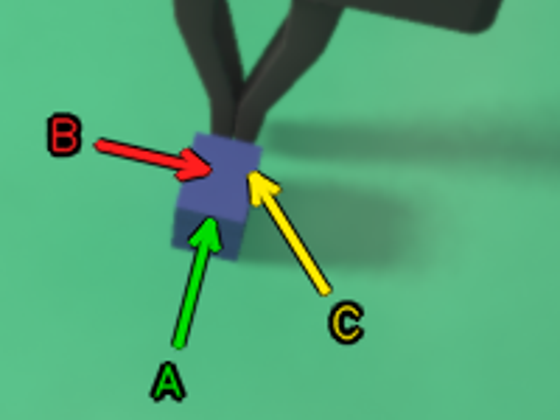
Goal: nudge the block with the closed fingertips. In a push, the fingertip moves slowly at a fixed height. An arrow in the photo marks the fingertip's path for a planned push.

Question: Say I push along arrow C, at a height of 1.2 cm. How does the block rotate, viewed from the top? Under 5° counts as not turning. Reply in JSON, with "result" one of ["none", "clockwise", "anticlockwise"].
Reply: {"result": "anticlockwise"}
